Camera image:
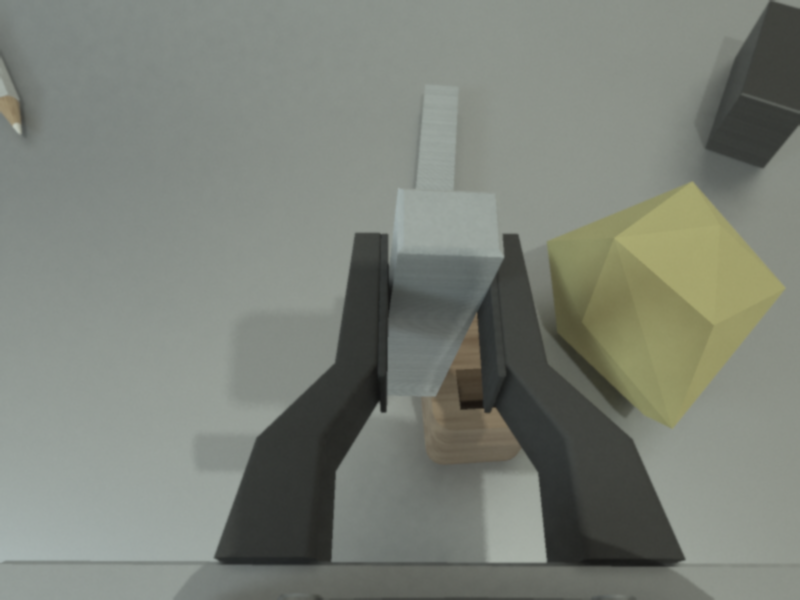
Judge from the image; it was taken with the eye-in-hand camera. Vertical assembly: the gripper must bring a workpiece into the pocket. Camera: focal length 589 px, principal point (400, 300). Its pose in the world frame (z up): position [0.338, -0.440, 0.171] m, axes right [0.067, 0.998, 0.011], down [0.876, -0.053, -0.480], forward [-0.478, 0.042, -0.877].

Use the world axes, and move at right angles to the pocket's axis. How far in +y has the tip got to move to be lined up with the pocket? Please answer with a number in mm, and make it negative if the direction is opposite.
23.5

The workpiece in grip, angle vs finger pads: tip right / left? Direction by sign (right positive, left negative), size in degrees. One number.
-3

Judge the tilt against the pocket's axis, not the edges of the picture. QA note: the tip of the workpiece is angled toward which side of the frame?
Left

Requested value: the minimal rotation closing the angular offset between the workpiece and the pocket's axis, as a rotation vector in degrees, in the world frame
[3, -5, 0]

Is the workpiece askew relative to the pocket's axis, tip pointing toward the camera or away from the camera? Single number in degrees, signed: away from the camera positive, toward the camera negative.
4

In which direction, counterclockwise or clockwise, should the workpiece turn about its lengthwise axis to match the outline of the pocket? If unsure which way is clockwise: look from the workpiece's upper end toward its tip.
counterclockwise

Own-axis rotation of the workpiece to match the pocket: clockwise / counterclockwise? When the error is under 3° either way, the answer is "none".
counterclockwise

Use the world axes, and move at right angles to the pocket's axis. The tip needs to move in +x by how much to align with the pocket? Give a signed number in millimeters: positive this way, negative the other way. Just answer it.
1.0

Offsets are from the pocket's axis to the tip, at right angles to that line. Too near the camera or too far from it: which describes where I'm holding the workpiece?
Too near the camera.

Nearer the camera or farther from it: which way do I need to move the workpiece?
Farther from it.

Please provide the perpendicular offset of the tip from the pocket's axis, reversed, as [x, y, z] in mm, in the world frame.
[1.0, 23.5, 0.0]

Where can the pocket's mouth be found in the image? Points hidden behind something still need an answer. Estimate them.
(486, 387)

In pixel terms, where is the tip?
(406, 376)

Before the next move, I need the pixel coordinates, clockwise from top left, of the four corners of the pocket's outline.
(455, 369), (511, 366), (518, 406), (460, 410)

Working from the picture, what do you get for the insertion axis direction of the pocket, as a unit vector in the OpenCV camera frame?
[-0.01, 0.48, 0.88]

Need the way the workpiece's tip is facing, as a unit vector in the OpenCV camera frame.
[-0.07, 0.40, 0.91]

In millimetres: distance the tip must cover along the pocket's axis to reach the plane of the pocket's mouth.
10.2 mm

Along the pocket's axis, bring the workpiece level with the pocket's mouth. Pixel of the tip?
(405, 389)

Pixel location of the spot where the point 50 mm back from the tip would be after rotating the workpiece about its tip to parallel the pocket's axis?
(411, 286)

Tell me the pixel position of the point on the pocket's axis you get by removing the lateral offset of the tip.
(491, 375)

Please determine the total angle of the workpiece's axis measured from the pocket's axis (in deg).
6°
